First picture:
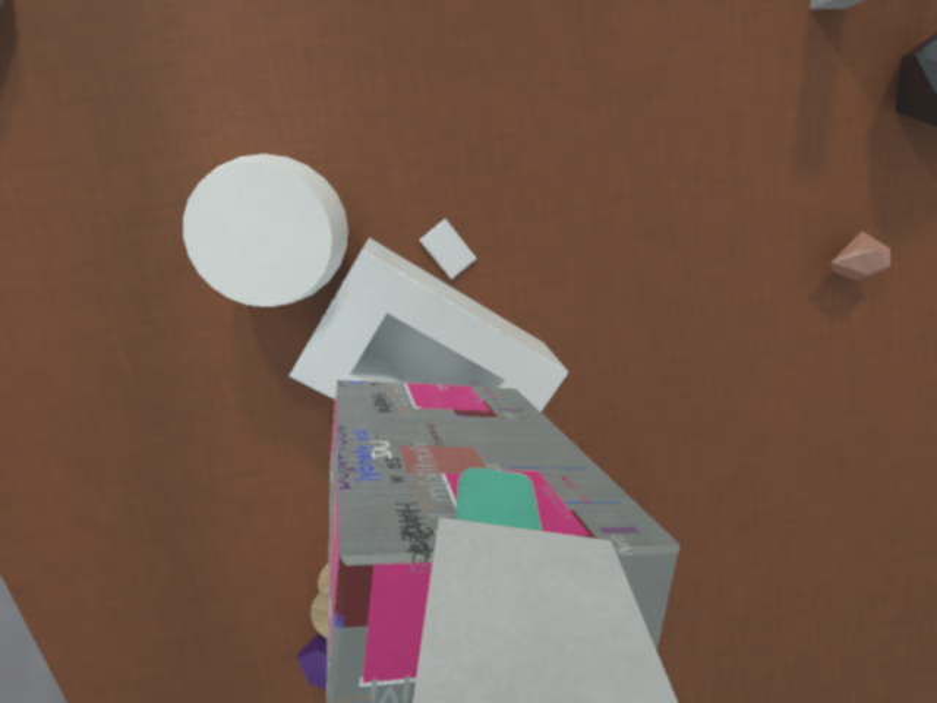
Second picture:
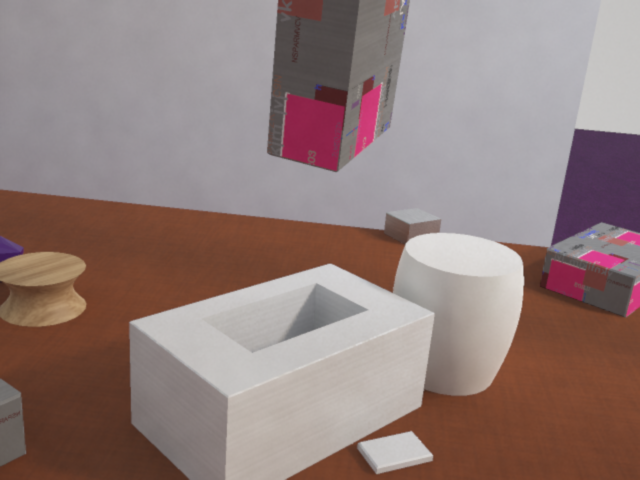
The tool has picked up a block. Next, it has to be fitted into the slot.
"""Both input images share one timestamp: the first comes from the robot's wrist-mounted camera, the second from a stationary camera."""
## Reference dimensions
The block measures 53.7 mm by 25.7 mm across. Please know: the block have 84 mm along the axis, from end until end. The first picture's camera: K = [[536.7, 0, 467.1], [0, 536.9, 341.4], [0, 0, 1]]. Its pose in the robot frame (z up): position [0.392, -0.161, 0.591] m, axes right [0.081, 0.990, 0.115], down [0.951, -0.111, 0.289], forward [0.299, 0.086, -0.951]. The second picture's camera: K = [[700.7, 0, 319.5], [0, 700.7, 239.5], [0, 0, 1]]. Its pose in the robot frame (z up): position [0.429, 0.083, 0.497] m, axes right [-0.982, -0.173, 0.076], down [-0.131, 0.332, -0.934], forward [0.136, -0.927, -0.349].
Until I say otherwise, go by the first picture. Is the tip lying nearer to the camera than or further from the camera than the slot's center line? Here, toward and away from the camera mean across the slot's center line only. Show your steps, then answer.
The first picture: tip at [425, 424], slot at [428, 377]
The second picture: tip at [332, 141], slot at [287, 314]
Let g be the gap along the axis, d the offset away from the first picture's camera, and s the offset to the right in the first picture
s ≈ -3.1 mm
In the first picture it looks 13.8 mm out along the axis: 0.35 g + 0.94 d + 0.02 s = 13.8
In the second picture it looks 62.5 mm out along the axis: 0.89 g + 0.08 d - 0.44 s = 62.5
Solving: g = 69.7 mm, d = -11.2 mm
So: nearer
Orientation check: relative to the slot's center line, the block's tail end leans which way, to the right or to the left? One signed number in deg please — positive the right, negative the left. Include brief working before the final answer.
Tip at [425, 424]
30 mm back along its center line: [444, 468]
If it were straight, that would be at [430, 476]
The difference has a component of 15.4 px to the right
At about 4.05 px/mm, that's 15.4 / 4.05 = 3.8 mm
Its tail end leans asin(3.8 / 30) = 7° that way, so its tip points to the left
So: 7
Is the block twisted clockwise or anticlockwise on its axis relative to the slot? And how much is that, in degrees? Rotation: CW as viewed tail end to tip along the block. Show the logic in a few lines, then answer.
Across its tip, its midline runs from [336, 421] to [506, 426]
Matched to the slot, that would run from [347, 386] to [495, 458]
So it's rolled about 24° anticlockwise
So: anticlockwise, 24°
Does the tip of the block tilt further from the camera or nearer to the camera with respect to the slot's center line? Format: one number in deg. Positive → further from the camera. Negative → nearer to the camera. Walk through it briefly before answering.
Tip at [425, 424]
30 mm back along its center line: [444, 468]
If it were straight, that would be at [430, 476]
The difference has a component of 5.4 px nearer to the camera
At about 3.56 px/mm, that's 5.4 / 3.56 = 1.5 mm
Its tail end leans asin(1.5 / 30) = 3° that way, so its tip points further from the camera
So: 3
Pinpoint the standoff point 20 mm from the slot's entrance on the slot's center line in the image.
[431, 395]
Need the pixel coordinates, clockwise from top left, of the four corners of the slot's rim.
[386, 312], [505, 380], [467, 436], [349, 374]
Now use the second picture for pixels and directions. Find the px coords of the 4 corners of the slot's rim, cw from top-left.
[201, 318], [316, 283], [369, 309], [252, 352]
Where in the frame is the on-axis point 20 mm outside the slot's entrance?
[291, 267]
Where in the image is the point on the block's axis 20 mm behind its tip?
[339, 86]
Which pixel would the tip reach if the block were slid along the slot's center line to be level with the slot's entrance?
[318, 314]
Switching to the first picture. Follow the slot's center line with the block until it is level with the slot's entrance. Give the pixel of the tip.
[418, 353]
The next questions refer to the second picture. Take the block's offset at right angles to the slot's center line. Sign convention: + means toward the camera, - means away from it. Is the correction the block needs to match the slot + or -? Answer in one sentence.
The correction is +.
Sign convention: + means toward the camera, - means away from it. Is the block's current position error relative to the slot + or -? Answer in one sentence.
The error is -.
